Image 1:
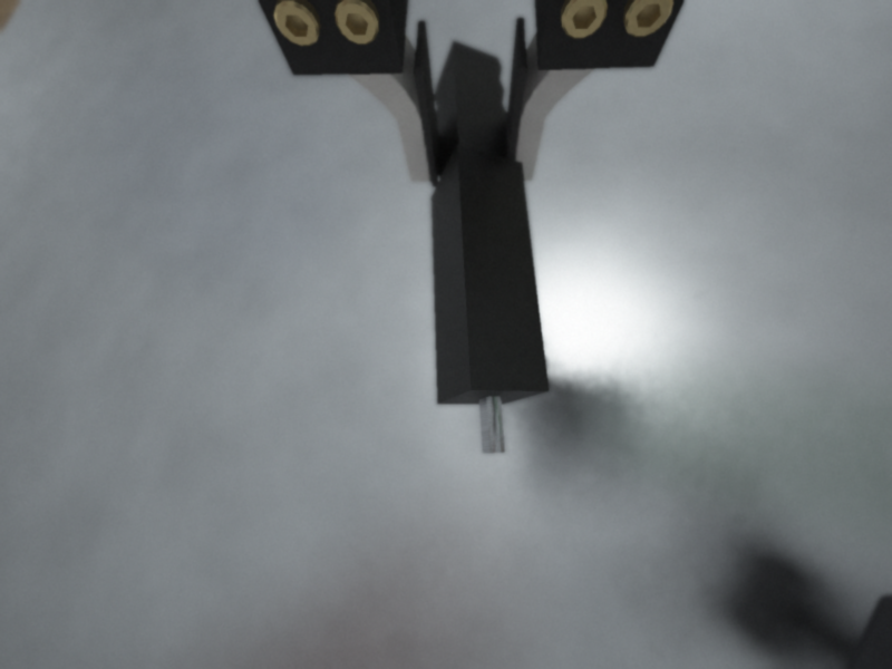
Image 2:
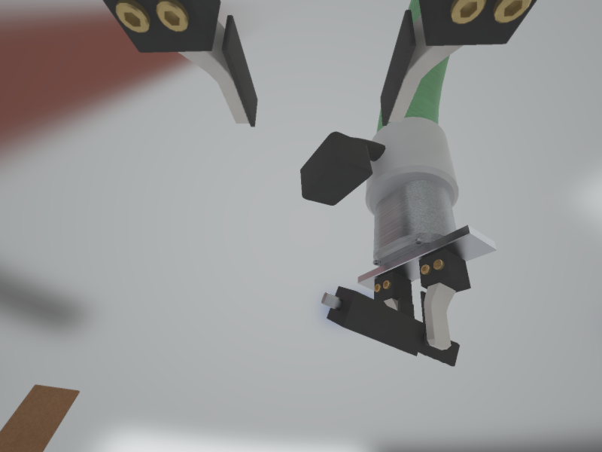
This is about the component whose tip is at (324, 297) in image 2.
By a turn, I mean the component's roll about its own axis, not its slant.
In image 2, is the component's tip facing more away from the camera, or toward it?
toward

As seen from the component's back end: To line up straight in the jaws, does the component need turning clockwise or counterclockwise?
clockwise
